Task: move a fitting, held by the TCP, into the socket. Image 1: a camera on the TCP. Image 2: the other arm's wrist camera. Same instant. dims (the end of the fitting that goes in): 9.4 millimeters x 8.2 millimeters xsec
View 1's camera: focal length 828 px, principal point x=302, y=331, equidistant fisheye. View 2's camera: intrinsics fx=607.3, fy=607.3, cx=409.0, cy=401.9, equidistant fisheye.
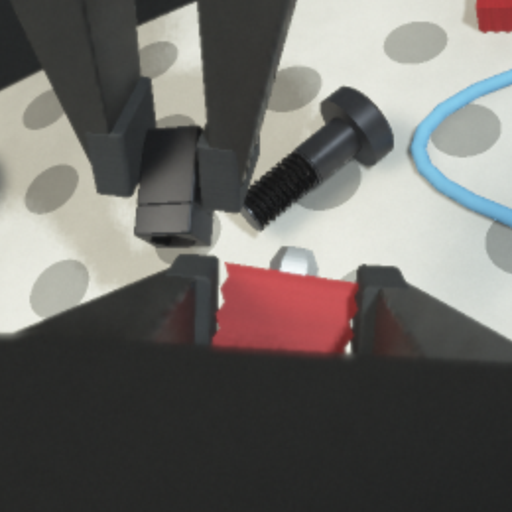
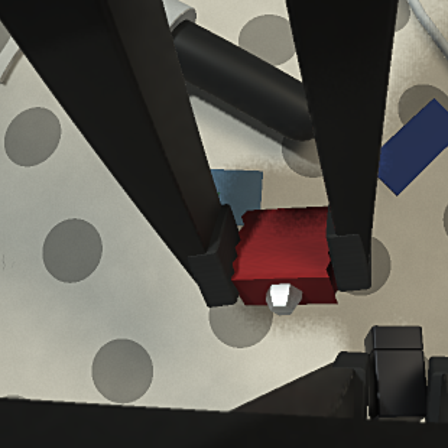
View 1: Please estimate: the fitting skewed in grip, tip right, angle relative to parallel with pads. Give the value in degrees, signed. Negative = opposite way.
+6
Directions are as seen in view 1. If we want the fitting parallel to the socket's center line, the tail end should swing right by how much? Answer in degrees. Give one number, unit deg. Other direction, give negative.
+5
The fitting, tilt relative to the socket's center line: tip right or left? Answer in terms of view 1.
Right
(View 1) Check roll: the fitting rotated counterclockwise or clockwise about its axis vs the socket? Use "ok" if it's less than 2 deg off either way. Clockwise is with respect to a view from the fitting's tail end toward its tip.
Clockwise
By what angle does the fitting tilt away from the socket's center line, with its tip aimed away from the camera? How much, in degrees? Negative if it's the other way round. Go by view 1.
-8
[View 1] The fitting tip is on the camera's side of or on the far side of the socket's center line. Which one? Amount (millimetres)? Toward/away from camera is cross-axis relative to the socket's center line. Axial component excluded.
Camera's side, 16.9 mm
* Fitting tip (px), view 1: x=297, y=248
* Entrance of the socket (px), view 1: x=172, y=241
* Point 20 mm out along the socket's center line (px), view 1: x=165, y=335
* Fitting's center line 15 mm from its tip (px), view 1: x=284, y=325
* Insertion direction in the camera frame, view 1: [0.06, -0.99, 0.14]
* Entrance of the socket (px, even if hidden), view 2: x=392, y=332
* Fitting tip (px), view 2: x=282, y=310
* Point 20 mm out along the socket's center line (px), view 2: x=387, y=264
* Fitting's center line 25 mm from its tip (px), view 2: x=293, y=228
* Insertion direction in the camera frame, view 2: [0.08, 0.98, -0.20]
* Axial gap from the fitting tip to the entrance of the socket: 3.7 mm
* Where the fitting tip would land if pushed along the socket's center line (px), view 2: x=282, y=324
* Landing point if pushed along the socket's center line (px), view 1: x=298, y=230
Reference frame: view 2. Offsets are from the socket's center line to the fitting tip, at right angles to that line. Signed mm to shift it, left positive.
-28.2 mm
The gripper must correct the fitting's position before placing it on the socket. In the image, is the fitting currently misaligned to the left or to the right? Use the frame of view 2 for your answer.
To the left
